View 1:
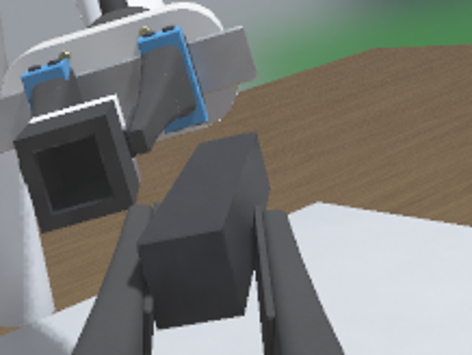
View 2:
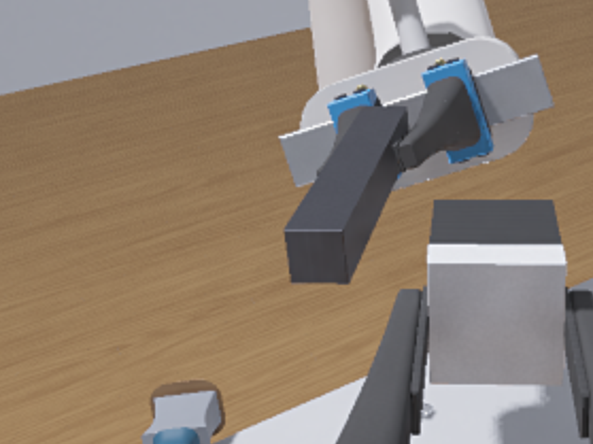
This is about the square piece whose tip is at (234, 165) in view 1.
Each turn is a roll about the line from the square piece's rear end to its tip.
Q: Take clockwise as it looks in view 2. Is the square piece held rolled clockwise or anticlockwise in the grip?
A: clockwise

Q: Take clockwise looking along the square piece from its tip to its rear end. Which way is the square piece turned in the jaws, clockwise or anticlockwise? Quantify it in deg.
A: clockwise, 15.0°

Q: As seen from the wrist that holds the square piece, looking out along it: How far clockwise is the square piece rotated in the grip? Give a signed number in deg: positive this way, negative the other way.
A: -15.0

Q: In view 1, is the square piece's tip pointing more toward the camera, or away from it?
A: away

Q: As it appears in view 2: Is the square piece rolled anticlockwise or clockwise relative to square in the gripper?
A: clockwise
